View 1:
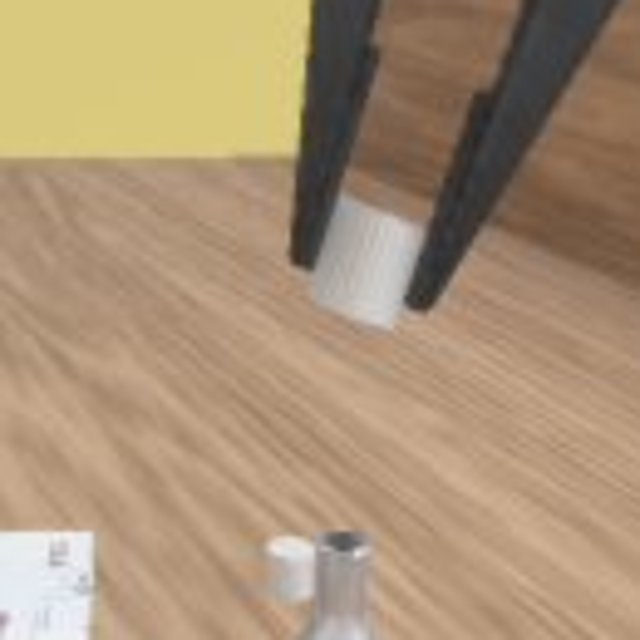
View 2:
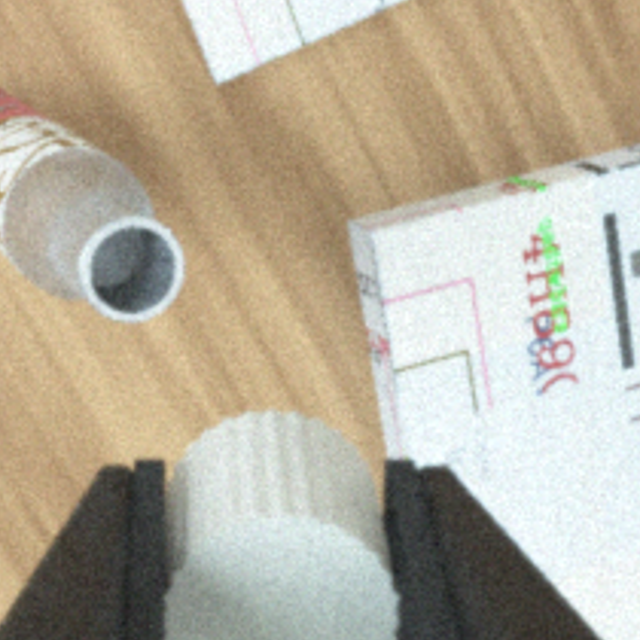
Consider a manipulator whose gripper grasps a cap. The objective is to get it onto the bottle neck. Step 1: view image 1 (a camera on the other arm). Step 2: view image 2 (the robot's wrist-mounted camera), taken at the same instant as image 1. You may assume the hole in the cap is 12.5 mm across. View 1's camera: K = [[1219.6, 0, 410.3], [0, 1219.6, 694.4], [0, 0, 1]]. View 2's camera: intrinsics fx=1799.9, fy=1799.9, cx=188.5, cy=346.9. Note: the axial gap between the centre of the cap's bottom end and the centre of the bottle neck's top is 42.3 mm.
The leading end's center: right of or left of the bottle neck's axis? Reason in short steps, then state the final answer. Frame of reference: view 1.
Leading end at (350, 310), bottle neck at (343, 541)
Gap along the axis ≈ 42.3 mm
Pushed straight on, it lands at (340, 516)
Its miss has a component of 4.0 px left
Scale that way ≈ 4.94 px/mm
Offset = 4.0 / 4.94 = 0.8 mm
So: left
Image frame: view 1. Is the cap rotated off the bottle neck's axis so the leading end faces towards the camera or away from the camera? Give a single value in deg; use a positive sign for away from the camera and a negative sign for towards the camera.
-8
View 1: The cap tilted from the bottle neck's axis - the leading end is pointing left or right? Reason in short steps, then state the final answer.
Leading end at (350, 310)
10 mm back along its center line: (368, 257)
If it were straight, that would be at (353, 255)
The difference has a component of 14.8 px right
At about 5.43 px/mm, that's 14.8 / 5.43 = 2.7 mm
Its rear end leans asin(2.7 / 10) = 16° that way, so its leading end points left
So: left
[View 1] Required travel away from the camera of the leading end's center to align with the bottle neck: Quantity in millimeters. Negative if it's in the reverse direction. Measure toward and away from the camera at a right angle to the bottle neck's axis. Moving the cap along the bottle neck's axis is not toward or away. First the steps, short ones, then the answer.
View 1: leading end at (350, 310), bottle neck at (343, 541)
View 2: leading end at (270, 505), bottle neck at (132, 270)
Let g be the gap along the axis, d the offset away from view 1's camera, and s the offset to the right in view 1
s ≈ -0.8 mm
In view 1 it looks 43.1 mm out along the axis: 0.9 g + 0.43 d = 43.1
In view 2 it looks 7.7 mm across the axis (down is positive): 0.72 d + 0.69 s = 7.7
Solving: g = 42.4 mm, d = 11.5 mm
So: -11.5
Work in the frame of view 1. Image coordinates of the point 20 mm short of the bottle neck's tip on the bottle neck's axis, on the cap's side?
(348, 445)
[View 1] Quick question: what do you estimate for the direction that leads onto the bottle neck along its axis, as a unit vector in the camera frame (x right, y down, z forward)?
[-0.08, 0.84, 0.54]
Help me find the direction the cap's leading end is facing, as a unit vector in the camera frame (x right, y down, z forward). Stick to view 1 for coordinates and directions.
[-0.34, 0.86, 0.38]
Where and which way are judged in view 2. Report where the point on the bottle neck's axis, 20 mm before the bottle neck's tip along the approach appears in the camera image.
(184, 313)
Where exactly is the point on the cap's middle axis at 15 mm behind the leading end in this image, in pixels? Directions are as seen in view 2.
(279, 598)
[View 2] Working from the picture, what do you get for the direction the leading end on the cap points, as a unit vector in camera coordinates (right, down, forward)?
[0.00, -0.39, 0.92]
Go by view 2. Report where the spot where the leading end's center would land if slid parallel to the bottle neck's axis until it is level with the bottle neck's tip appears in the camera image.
(145, 376)
